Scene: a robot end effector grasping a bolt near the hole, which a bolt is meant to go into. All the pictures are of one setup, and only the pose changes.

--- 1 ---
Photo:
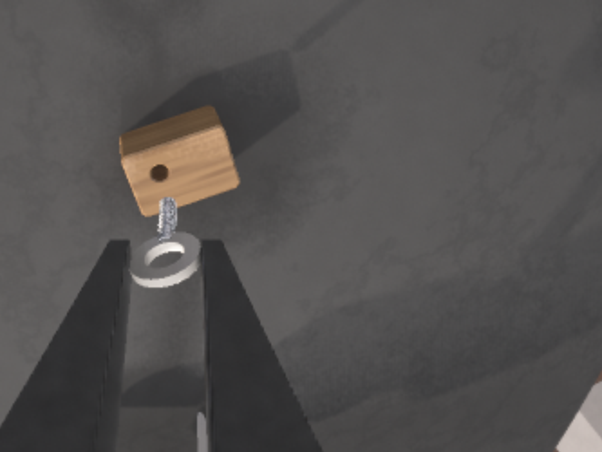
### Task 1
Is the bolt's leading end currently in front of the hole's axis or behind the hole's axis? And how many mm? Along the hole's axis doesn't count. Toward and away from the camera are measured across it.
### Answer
Behind, 2.0 mm
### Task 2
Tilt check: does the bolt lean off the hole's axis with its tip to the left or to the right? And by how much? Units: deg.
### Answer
Right, 8°
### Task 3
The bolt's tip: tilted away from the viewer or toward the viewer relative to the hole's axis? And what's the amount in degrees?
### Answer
Away, 1°
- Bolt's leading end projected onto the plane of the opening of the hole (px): (162, 178)

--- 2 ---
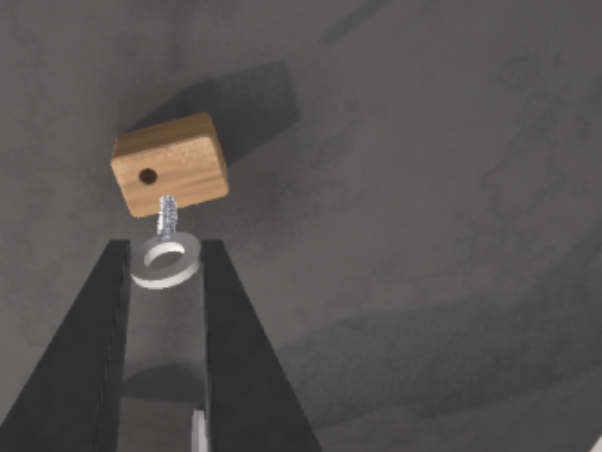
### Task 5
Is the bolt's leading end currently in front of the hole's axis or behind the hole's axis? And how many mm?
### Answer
In front, 2.5 mm
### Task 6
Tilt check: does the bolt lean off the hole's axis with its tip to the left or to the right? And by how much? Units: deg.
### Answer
0°
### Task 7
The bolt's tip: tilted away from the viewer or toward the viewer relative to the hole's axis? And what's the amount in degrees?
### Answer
0°
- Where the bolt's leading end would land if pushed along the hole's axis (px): (169, 171)

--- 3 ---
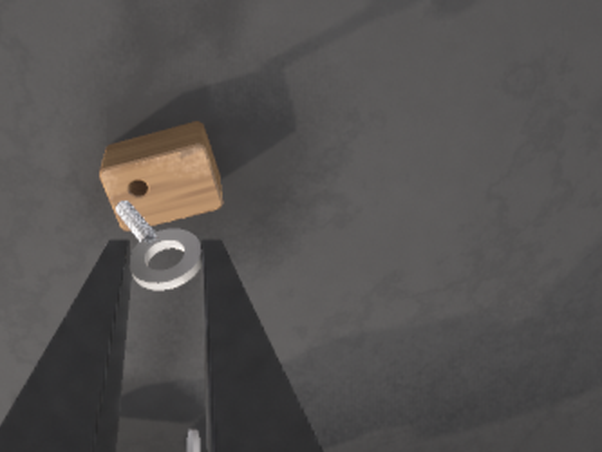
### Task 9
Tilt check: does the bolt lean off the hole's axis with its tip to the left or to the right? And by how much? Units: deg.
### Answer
Left, 28°
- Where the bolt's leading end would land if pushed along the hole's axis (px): (126, 187)

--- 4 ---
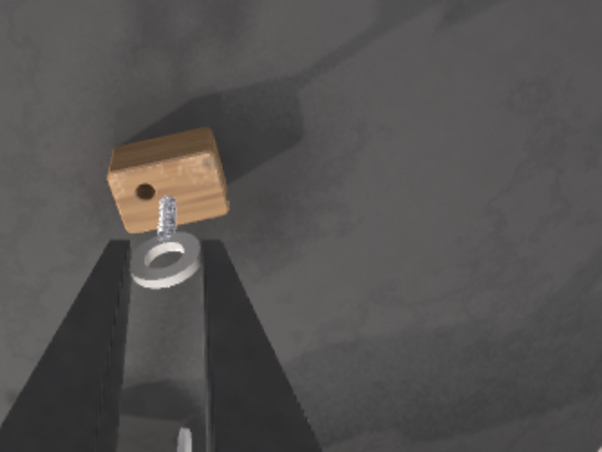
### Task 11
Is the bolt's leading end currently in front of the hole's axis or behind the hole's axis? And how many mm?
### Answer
In front, 2.3 mm
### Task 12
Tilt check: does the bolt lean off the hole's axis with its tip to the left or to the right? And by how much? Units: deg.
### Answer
0°
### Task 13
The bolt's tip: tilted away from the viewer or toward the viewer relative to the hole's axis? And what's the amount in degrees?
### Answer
0°
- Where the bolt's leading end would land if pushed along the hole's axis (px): (168, 188)

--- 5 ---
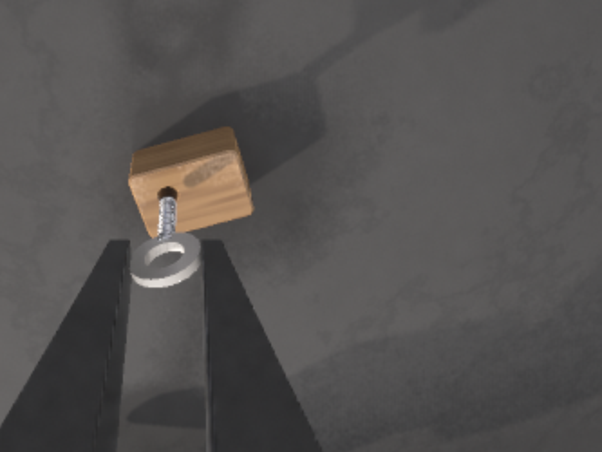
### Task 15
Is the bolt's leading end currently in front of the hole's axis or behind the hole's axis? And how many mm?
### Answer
0.0 mm
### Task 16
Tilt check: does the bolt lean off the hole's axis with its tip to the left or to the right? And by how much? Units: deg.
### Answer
0°
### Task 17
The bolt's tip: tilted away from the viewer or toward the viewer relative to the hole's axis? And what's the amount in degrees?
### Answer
0°
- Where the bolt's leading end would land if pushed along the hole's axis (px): (168, 195)

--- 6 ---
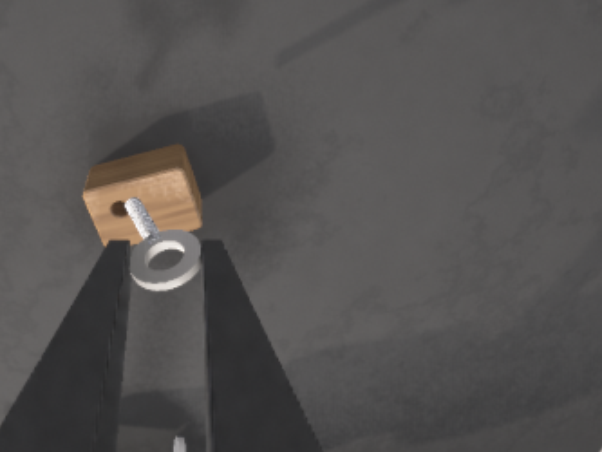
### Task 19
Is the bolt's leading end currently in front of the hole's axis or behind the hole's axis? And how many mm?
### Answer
In front, 11.2 mm
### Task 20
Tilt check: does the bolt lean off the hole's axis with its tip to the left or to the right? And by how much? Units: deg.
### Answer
Left, 22°
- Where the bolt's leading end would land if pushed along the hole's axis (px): (136, 182)

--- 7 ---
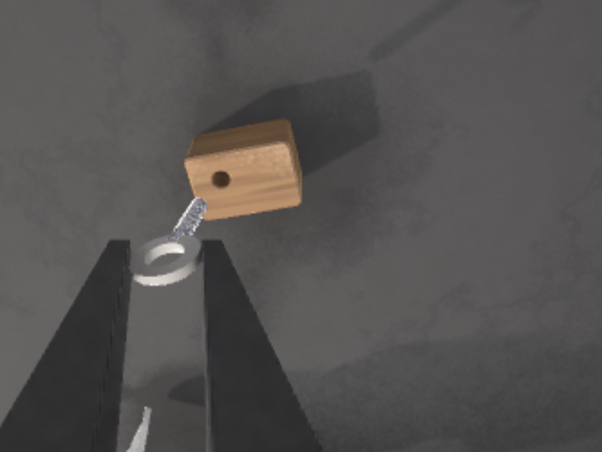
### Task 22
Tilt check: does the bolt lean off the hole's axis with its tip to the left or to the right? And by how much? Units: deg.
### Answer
Right, 10°
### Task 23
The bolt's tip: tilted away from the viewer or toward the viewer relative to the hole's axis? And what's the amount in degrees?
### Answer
Toward, 3°
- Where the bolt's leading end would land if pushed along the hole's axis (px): (207, 176)

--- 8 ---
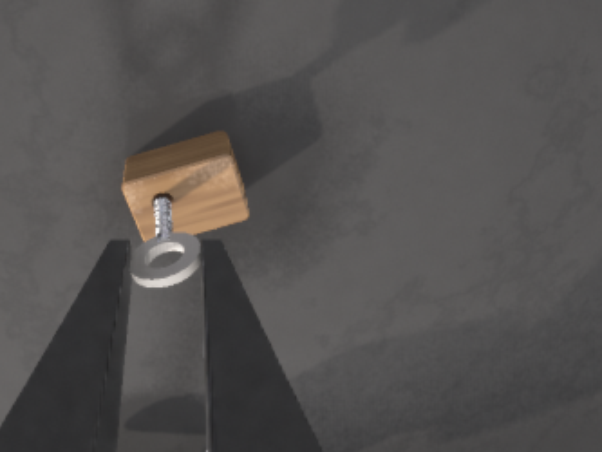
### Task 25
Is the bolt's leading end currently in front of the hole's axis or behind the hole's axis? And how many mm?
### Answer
0.0 mm
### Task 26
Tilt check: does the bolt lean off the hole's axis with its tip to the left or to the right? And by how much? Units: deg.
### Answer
Left, 2°
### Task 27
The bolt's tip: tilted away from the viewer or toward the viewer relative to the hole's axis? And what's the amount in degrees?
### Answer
0°
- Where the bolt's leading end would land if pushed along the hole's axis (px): (162, 201)
